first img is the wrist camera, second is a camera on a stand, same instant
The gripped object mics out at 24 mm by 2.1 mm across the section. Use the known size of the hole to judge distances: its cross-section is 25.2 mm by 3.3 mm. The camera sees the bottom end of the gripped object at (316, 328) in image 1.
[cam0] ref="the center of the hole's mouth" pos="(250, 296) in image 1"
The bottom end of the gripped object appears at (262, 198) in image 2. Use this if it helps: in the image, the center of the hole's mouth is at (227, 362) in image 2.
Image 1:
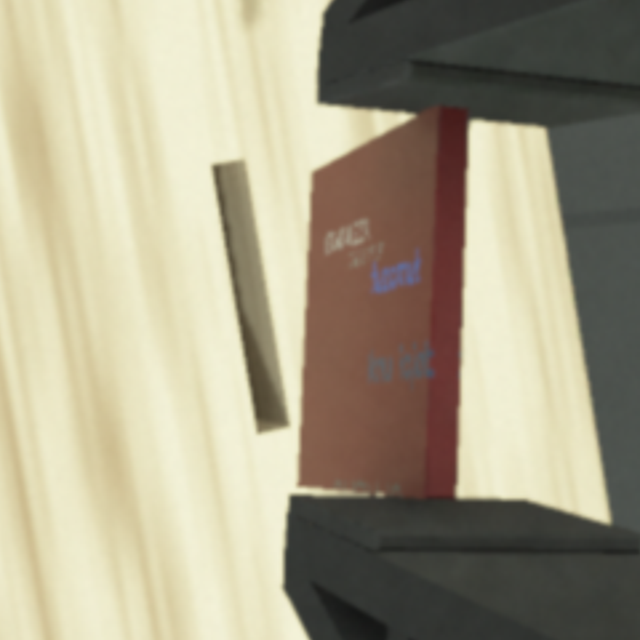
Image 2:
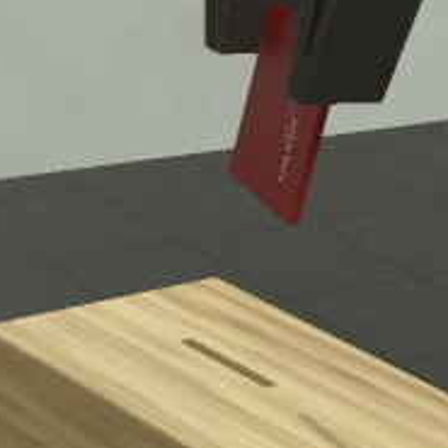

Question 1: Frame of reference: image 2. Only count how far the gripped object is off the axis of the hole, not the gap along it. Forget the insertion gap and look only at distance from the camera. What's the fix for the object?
Move it toward the camera.
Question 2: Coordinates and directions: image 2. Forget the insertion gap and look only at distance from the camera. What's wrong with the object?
Too far from the camera.
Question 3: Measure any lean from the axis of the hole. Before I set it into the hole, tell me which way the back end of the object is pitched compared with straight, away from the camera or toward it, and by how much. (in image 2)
Toward the camera by 2°
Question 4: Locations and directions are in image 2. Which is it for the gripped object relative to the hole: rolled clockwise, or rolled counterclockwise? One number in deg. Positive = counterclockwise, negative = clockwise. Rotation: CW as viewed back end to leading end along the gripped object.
-14
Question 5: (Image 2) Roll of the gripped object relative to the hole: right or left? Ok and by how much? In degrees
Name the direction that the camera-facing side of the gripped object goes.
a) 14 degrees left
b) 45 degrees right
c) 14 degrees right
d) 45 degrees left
a
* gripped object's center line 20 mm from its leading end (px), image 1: (392, 311)
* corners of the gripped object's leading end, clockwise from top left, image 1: (310, 171), (336, 174), (323, 488), (295, 487)
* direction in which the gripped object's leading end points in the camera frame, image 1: [-0.36, 0.13, 0.93]
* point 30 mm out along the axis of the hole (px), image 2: (251, 208)
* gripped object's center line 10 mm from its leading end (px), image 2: (275, 146)
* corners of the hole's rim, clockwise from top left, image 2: (177, 340), (190, 338), (278, 384), (265, 388)
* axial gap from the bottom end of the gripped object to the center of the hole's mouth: 31 mm
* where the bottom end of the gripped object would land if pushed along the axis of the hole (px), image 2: (237, 356)
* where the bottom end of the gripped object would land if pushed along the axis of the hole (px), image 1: (213, 319)
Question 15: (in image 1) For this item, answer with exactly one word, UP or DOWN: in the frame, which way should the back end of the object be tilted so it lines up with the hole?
DOWN
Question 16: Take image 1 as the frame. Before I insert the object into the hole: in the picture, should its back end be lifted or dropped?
Dropped
